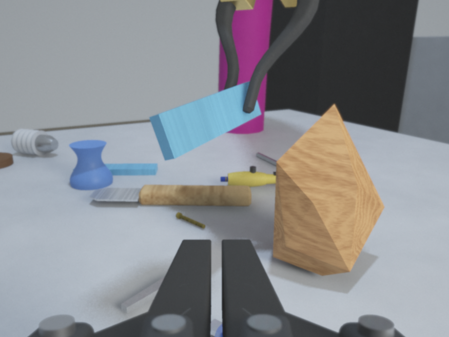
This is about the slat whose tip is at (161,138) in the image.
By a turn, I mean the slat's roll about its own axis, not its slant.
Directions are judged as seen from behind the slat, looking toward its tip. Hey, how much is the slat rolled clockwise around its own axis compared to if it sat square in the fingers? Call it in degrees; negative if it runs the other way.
18
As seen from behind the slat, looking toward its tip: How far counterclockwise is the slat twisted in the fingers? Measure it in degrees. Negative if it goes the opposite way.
-18
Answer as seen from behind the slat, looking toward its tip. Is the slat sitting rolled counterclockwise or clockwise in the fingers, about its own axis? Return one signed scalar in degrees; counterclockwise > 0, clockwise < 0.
-18
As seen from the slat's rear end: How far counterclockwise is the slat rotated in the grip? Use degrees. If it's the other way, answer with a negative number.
-18
